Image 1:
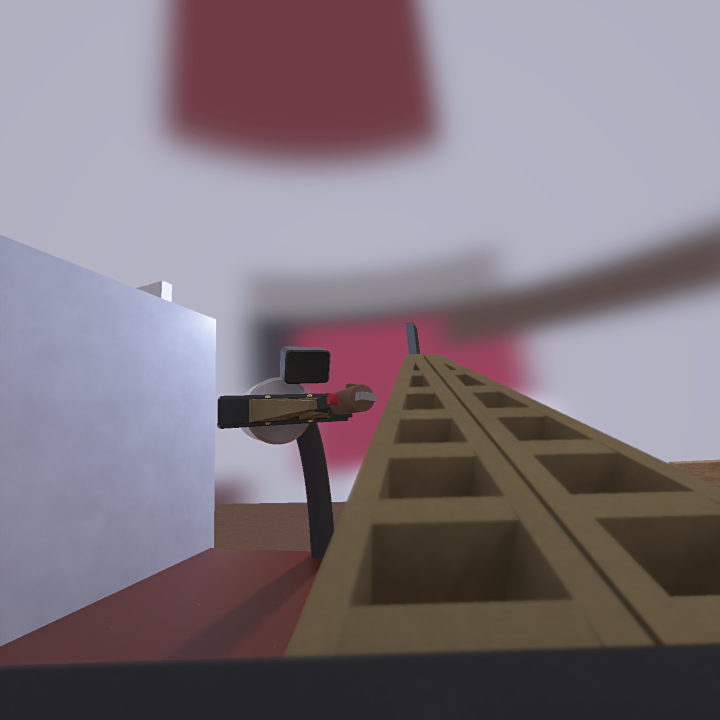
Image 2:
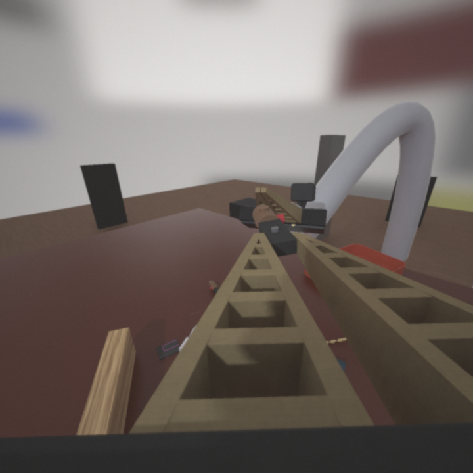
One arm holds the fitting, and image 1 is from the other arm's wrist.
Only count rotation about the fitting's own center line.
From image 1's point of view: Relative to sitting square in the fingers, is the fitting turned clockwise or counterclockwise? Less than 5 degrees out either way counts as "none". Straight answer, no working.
clockwise
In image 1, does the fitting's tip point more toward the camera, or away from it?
toward
